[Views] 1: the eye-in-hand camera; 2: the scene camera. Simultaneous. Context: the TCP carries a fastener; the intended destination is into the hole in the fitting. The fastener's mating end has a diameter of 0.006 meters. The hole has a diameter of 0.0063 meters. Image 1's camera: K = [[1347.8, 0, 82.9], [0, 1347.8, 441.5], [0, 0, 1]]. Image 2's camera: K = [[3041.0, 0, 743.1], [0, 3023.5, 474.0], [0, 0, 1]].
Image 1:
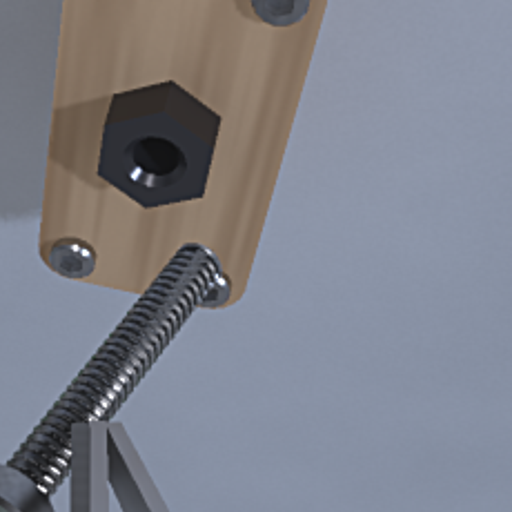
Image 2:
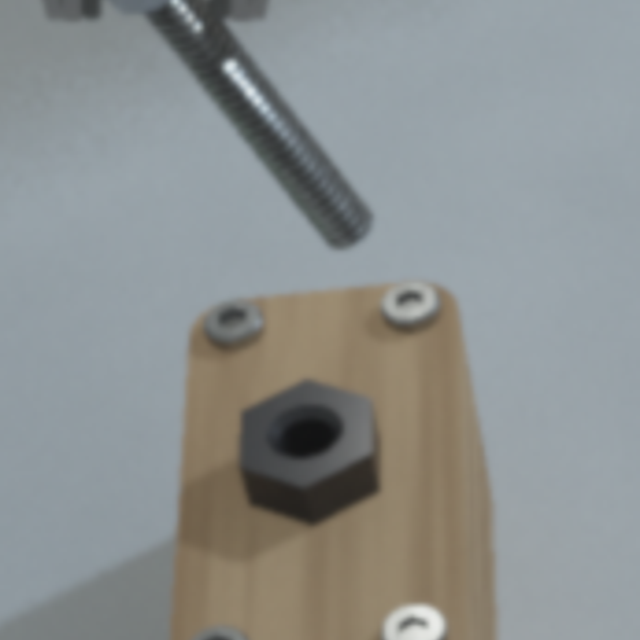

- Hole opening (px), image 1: (154, 162)
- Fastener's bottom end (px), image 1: (201, 261)
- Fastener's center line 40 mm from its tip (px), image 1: (10, 504)
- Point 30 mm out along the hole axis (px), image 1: (111, 328)
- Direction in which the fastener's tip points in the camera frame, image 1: [0.53, -0.68, 0.51]
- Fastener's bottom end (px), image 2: (350, 229)
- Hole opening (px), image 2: (305, 431)
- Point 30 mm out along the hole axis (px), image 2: (256, 229)
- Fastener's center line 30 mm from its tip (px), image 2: (201, 40)
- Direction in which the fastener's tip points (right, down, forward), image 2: [0.40, 0.57, 0.72]
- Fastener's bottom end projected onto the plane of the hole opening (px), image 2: (382, 381)
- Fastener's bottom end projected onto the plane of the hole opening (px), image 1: (227, 136)

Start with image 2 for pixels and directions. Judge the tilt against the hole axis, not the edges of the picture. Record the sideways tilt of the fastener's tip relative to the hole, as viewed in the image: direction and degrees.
Right, 20°

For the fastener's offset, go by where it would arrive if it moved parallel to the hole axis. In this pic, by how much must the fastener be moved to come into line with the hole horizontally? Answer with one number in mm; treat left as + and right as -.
+9 mm

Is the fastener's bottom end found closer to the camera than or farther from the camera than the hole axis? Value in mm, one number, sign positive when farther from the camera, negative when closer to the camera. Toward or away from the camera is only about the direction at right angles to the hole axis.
5

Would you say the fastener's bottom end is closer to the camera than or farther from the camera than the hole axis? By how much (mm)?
Farther, 5 mm

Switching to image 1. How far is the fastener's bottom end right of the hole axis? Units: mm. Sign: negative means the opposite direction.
8

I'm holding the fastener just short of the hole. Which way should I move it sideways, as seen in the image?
Left.
